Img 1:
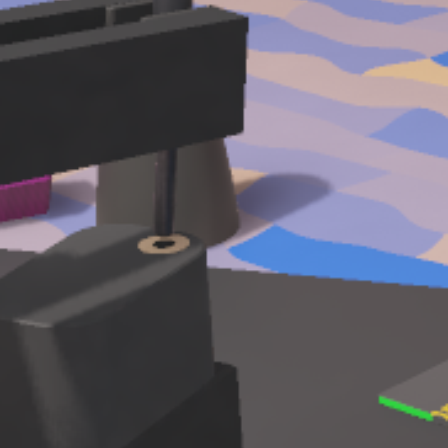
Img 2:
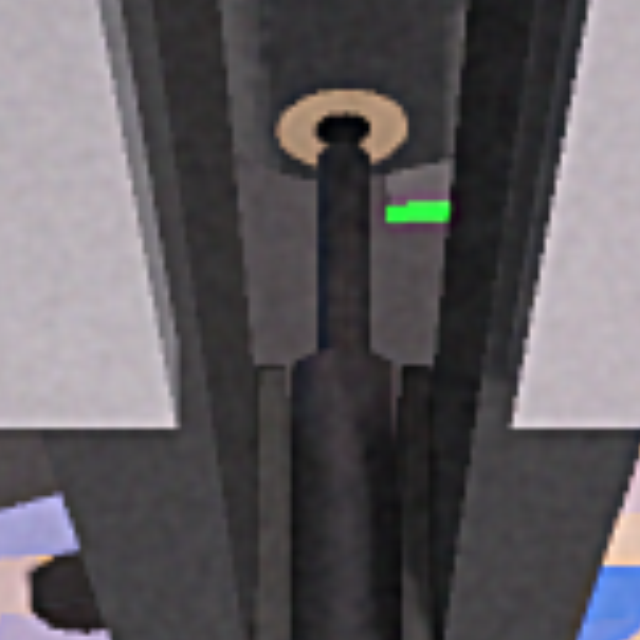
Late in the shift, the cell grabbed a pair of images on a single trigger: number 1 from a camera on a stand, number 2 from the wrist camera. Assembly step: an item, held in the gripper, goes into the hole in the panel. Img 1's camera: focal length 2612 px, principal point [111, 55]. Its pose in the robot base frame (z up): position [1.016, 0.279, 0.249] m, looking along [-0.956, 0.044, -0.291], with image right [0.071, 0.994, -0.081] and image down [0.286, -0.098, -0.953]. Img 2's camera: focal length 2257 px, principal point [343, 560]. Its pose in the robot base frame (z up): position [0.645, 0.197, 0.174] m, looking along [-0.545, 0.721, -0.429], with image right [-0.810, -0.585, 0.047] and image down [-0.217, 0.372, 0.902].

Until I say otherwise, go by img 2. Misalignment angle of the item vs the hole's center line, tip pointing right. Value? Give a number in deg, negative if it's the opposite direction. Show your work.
Tip at [343, 149]
30 mm back along its center line: [343, 526]
If it were straight, that would be at [363, 507]
The difference has a component of 21.4 px left
At about 14.33 px/mm, that's 21.4 / 14.33 = 1.5 mm
Its back end leans asin(1.5 / 30) = 3° that way, so its tip points right
=> 3
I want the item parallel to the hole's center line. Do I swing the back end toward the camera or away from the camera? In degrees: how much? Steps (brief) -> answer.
Tip at [343, 149]
30 mm back along its center line: [343, 526]
If it were straight, that would be at [363, 507]
The difference has a component of 20.9 px away from the camera
At about 6.39 px/mm, that's 20.9 / 6.39 = 3.3 mm
Its back end leans asin(3.3 / 30) = 6° that way, so its tip points toward the camera
=> 6 degrees toward
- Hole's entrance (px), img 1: [164, 244]
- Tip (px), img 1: [163, 235]
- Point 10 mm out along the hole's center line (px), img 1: [160, 194]
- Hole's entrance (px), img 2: [342, 129]
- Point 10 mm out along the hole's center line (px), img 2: [348, 241]
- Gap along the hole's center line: 1.8 mm
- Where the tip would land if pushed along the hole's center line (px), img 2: [342, 129]
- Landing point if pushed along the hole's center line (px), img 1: [164, 244]
